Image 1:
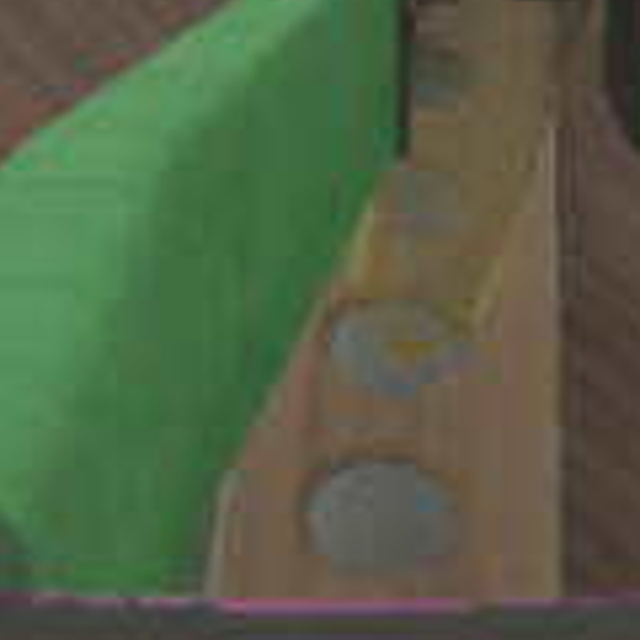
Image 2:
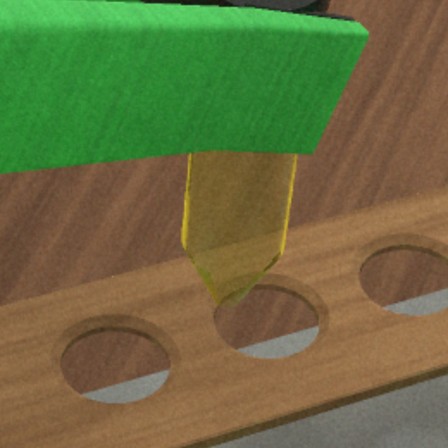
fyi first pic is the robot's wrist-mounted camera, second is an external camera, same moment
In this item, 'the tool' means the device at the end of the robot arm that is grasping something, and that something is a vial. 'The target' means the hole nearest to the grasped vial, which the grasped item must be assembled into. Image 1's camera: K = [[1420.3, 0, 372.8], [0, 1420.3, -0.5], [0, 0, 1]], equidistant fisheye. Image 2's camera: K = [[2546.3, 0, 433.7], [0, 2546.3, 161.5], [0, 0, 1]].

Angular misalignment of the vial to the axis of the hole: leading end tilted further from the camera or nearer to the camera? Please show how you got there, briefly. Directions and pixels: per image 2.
If it were straight, the vial would be seen about 47° from end-on
It's seen about 40° from end-on
Its top leans 47 - 40 = 7° nearer to the camera, so its leading end points further from the camera
Answer: further

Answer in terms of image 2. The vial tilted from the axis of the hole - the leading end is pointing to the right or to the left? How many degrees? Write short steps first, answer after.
Leading end at [226, 298]
30 mm back along its center line: [239, 184]
If it were straight, that would be at [236, 170]
The difference has a component of 4.3 px to the right
At about 5.88 px/mm, that's 4.3 / 5.88 = 0.7 mm
Its top leans asin(0.7 / 30) = 1° that way, so its leading end points to the left
Answer: left, 1°

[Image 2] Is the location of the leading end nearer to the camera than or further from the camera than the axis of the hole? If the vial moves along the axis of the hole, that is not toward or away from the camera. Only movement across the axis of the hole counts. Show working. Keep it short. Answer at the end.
Image 2: leading end at [226, 298], hole at [267, 315]
Image 1: leading end at [399, 354], hole at [395, 338]
Let g be the gap along the axis, d the offset away from image 2's camera, and s the offset to the right in image 2
s ≈ -7.6 mm
In image 2 it looks 2.4 mm out along the axis: 0.72 g + 0.69 d + 0.01 s = 2.4
In image 1 it looks 0.8 mm across the axis (right is positive): -0.88 d + 0.48 s = 0.8
Solving: g = 8.3 mm, d = -5.1 mm
Answer: nearer

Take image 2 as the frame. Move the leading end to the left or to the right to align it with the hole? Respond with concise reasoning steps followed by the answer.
Leading end at [226, 298], hole at [267, 315]
Gap along the axis ≈ 8.2 mm
Pushed straight in, it lands at [223, 330]
Its miss has a component of 42.2 px to the left
Scale that way ≈ 5.52 px/mm
Offset = 42.2 / 5.52 = 7.6 mm
Answer: right
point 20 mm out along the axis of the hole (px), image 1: [403, 249]
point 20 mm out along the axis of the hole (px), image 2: [275, 234]
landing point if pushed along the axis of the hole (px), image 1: [396, 388]

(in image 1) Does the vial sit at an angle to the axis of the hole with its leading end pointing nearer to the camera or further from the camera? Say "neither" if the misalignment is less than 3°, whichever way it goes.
neither

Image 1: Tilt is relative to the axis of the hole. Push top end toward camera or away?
away
